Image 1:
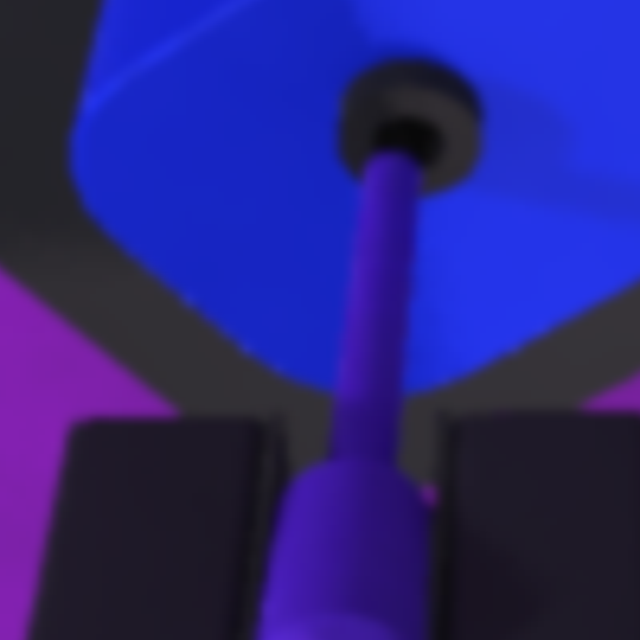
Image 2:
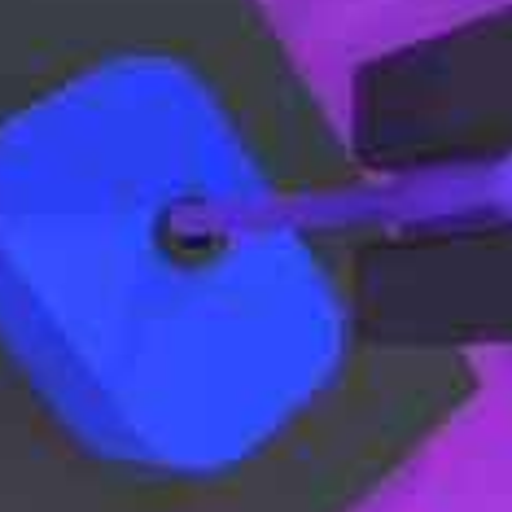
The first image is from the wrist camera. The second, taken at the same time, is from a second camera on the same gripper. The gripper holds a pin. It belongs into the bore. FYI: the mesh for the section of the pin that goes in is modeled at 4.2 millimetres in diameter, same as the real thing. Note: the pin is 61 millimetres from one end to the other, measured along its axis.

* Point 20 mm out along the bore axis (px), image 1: (394, 337)
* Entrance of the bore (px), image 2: (196, 232)
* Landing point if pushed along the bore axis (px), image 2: (179, 222)
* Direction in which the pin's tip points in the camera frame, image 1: [-0.04, -0.41, 0.91]
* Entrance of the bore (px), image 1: (409, 144)
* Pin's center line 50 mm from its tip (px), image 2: (445, 199)
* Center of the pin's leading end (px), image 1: (392, 178)
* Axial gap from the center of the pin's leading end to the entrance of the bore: 1 mm
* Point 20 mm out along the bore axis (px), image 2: (258, 219)

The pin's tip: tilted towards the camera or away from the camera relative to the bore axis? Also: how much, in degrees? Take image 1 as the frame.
Away, 15°

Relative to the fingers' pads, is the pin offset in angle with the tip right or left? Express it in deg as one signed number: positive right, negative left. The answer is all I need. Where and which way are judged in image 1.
-1
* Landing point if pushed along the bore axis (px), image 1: (393, 172)
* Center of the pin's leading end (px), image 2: (181, 221)

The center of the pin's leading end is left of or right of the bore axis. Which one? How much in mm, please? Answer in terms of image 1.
Left, 1 mm

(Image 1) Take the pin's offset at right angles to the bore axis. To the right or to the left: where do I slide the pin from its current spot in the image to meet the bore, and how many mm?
To the right, 1 mm

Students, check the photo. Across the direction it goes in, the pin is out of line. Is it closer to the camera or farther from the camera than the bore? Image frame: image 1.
Farther

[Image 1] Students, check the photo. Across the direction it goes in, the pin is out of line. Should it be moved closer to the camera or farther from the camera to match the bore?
Closer
